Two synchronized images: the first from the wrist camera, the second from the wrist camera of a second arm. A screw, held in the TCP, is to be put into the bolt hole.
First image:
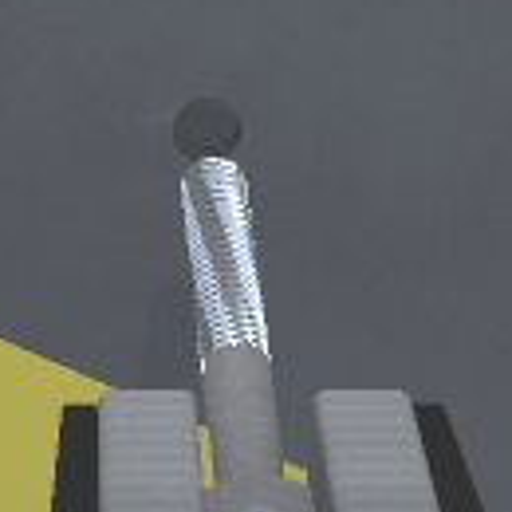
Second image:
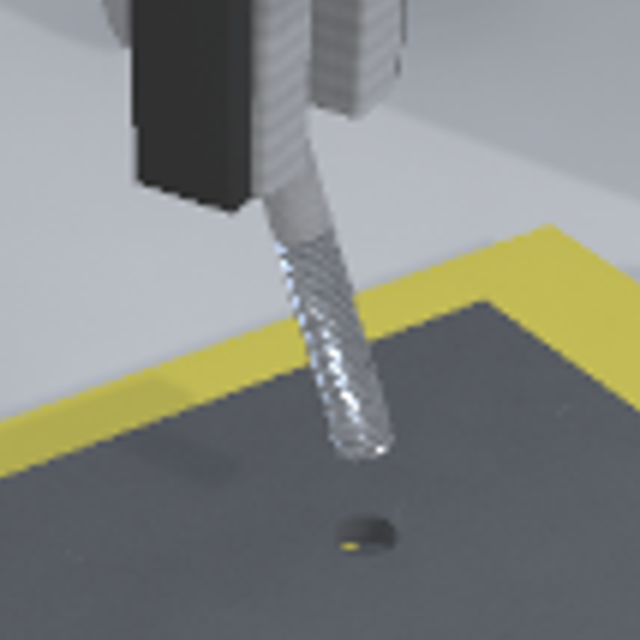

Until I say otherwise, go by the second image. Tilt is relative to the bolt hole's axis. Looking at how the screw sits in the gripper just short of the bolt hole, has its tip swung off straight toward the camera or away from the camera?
Its tip has swung 6° toward the camera.

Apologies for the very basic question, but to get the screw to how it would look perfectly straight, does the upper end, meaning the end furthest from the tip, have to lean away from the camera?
No

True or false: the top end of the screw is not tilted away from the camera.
False

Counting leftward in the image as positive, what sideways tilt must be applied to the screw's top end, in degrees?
-15°
